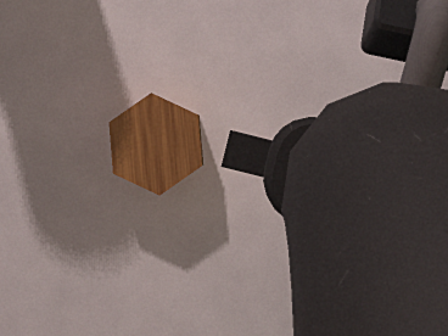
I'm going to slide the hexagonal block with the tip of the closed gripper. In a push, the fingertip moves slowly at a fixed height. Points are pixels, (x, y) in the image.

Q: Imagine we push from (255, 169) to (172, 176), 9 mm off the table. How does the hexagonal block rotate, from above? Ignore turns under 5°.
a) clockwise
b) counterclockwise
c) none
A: a
